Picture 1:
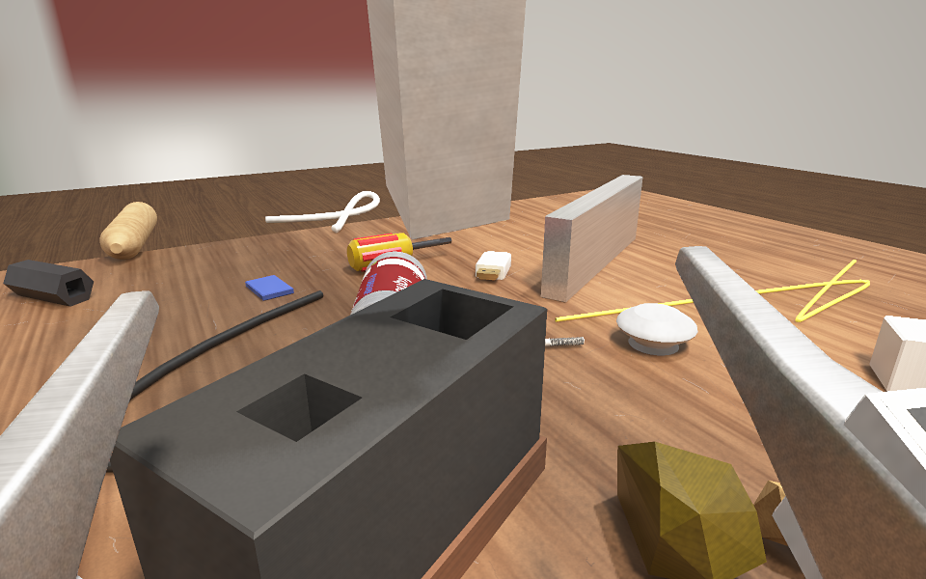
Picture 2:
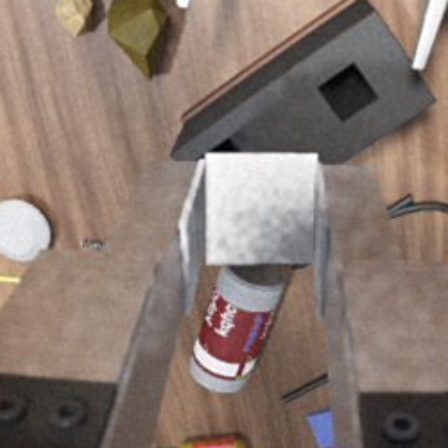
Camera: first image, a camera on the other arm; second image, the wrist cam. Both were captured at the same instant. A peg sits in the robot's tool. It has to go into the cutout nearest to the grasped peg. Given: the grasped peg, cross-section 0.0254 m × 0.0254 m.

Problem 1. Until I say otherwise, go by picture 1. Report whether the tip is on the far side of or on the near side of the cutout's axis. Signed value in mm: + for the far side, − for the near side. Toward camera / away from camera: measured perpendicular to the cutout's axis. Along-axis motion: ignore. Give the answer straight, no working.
-8
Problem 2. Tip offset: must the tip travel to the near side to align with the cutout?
No
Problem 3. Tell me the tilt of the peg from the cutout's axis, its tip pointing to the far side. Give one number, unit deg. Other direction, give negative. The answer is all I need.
+21
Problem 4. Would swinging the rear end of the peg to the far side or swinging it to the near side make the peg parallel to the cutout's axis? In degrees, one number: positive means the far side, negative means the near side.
+21
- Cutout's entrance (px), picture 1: [453, 311]
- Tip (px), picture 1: [445, 204]
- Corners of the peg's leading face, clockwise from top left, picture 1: [390, 189], [472, 174], [504, 220], [413, 239]
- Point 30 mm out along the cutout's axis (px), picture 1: [452, 212]
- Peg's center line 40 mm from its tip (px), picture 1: [442, 45]
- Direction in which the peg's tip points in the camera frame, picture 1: [0.00, 0.73, 0.68]
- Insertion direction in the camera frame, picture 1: [0.01, 0.93, 0.37]
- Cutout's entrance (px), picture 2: [234, 170]
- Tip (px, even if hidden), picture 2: [238, 186]
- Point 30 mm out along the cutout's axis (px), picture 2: [229, 198]
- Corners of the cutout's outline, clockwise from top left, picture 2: [190, 163], [240, 128], [278, 176], [228, 209]
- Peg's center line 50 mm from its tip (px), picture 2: [247, 195]
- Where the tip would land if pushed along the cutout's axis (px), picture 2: [244, 155]
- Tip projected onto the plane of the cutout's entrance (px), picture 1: [447, 323]
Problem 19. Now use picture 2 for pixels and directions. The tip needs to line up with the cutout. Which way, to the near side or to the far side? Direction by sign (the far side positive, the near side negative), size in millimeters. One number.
+8
